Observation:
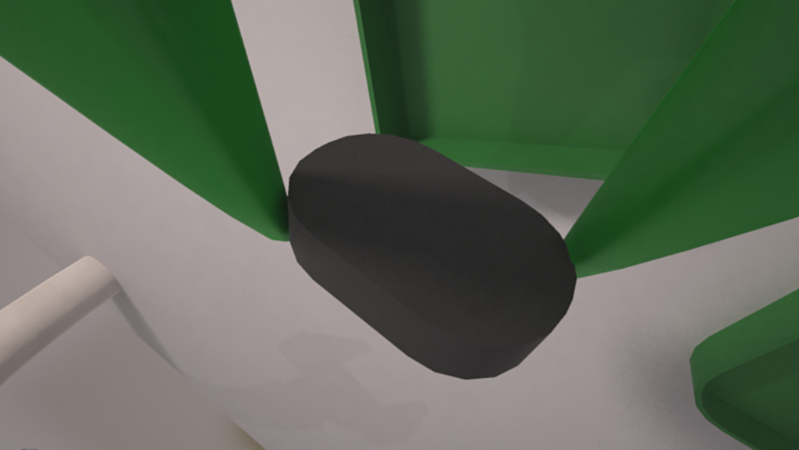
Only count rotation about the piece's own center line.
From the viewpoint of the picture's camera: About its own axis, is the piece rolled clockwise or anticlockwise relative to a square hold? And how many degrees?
Clockwise, 30°
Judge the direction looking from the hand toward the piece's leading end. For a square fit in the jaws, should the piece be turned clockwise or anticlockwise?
Anticlockwise
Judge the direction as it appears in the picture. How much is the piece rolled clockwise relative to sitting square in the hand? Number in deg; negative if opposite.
+30
